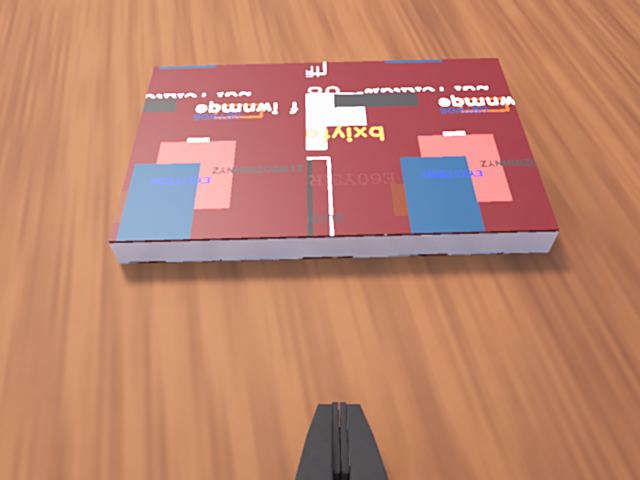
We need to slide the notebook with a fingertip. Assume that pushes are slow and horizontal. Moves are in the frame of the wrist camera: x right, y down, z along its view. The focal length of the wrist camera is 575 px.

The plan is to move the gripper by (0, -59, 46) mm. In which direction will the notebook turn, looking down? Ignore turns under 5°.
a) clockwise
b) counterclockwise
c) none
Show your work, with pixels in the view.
The push goes from (338, 426) to (334, 190).
In the view, it goes mostly up.
The center of mass is at (329, 149).
The push's line passes through the center of mass.
Pushing up, through the center of mass, slides it with almost no turn.
Answer: c

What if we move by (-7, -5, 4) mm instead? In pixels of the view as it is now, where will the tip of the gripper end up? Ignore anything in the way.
(309, 401)
